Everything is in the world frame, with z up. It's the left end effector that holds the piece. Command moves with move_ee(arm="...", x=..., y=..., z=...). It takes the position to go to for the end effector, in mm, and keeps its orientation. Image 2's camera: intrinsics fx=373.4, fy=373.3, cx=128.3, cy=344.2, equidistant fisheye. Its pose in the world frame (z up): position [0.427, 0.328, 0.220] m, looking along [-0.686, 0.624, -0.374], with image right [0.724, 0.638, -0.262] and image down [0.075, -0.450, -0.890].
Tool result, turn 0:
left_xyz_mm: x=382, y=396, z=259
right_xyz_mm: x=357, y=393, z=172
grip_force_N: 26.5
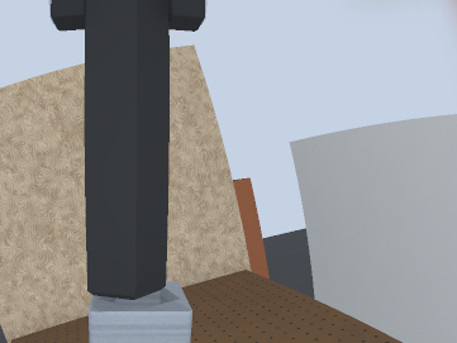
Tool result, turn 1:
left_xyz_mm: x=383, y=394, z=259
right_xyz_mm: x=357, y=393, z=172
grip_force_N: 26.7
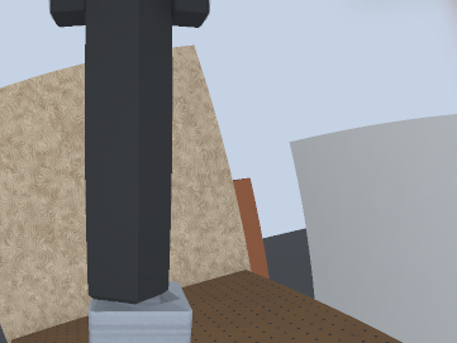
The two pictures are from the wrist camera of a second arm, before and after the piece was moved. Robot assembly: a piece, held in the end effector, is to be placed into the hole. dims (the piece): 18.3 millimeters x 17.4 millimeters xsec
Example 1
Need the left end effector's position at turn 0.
x=382, y=396, z=259
